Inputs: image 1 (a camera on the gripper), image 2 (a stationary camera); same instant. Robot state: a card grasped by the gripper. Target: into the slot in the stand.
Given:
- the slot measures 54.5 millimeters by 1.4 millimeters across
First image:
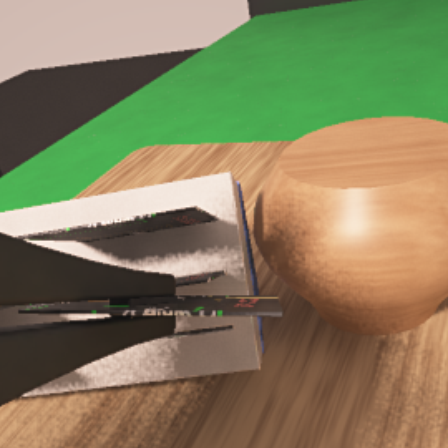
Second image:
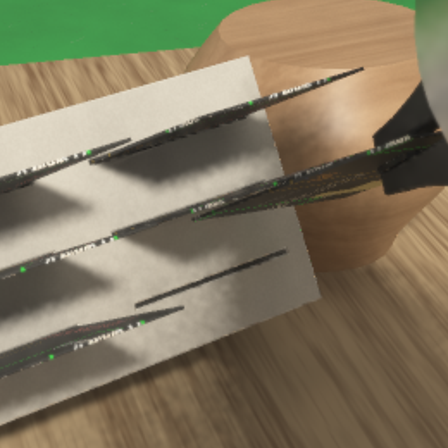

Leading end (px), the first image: [199, 296]
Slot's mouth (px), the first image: [161, 336]
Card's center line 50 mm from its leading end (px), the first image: [175, 303]
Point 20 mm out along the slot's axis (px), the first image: [149, 345]
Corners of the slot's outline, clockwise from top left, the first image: [95, 343], [230, 325], [230, 329], [95, 346]
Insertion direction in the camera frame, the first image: [0.16, -0.05, 0.99]
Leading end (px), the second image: [269, 208]
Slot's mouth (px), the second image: [213, 277]
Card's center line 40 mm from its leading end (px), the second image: [364, 173]
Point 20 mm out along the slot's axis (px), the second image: [255, 268]
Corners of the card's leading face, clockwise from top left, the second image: [194, 217], [339, 195], [340, 198], [195, 221]
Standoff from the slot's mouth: 10 mm
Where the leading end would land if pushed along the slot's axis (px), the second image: [248, 214]
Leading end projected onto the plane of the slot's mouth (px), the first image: [203, 294]
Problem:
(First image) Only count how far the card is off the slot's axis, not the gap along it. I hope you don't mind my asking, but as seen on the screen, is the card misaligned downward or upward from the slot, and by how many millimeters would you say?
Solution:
Upward, 16 mm
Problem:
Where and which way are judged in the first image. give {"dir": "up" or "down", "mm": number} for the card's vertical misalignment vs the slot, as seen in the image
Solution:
{"dir": "up", "mm": 16}
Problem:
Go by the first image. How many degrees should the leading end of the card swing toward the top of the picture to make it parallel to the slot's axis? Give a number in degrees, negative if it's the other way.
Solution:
3
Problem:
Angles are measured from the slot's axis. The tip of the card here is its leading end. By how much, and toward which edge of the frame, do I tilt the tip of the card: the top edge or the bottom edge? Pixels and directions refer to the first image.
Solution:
3° toward the top edge
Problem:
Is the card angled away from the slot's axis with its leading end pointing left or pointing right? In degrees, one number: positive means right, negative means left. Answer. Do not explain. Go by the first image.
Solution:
0
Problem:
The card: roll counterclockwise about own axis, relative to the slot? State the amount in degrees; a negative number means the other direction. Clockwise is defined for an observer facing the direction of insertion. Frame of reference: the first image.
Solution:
-8
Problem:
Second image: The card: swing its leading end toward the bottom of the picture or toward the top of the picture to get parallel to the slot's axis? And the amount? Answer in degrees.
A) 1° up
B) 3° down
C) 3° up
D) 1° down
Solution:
C
